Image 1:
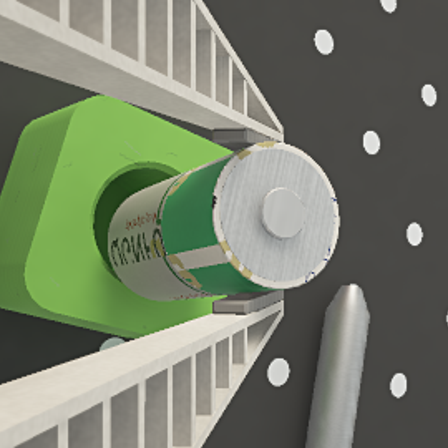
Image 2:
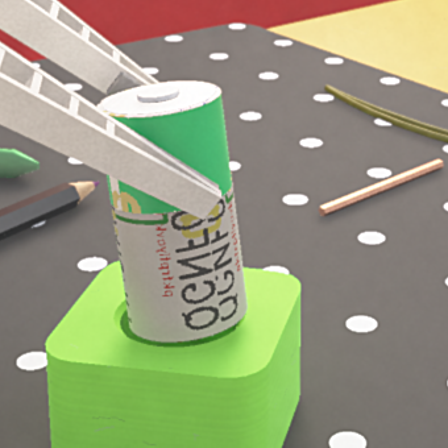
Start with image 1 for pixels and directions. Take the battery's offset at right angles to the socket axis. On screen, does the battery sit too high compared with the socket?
No
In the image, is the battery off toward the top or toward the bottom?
Bottom
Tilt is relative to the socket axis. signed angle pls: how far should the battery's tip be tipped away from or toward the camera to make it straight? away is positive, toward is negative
-5.9°
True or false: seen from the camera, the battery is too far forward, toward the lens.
False
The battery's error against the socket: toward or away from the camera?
Away
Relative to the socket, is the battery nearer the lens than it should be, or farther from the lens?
Farther
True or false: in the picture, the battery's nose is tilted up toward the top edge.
False
